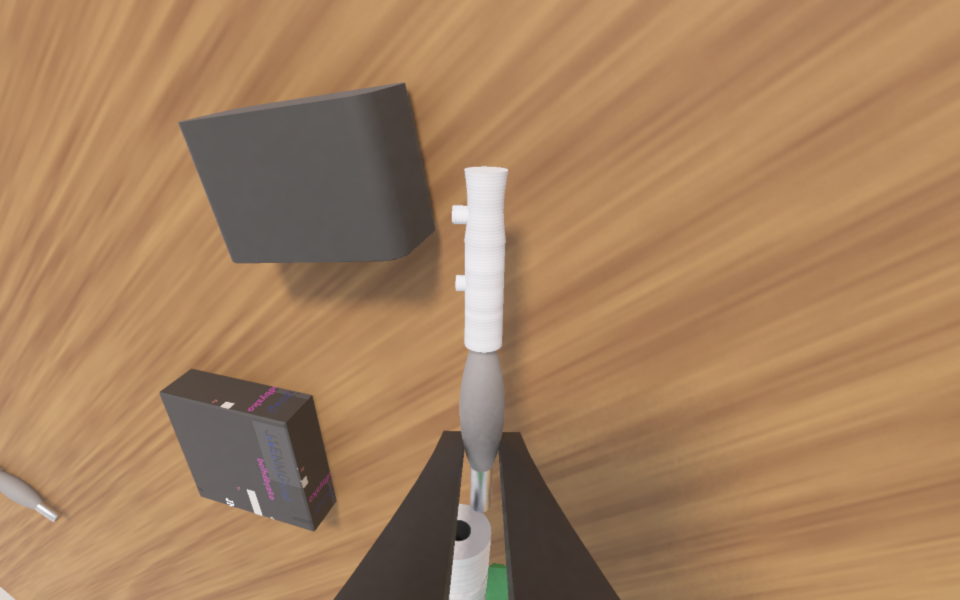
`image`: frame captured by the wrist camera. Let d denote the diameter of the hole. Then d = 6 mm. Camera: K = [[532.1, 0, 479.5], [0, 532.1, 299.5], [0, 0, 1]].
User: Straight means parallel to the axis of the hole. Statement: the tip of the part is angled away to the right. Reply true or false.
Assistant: true
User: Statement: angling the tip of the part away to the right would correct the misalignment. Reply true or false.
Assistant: false
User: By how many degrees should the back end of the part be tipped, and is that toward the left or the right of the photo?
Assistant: 2°, toward the right.
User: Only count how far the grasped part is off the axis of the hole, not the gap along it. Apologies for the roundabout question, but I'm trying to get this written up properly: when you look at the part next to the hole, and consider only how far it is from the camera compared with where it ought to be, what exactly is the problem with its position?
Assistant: It's too far from the camera
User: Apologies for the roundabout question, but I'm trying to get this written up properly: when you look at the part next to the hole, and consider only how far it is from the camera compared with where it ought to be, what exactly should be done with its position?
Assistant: Move it closer to the camera
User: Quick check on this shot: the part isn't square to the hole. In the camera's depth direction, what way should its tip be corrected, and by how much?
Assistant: Away from the camera, 6°
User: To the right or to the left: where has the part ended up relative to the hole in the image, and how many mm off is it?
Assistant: To the right, 5 mm
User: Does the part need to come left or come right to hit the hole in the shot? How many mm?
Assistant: Left, 5 mm
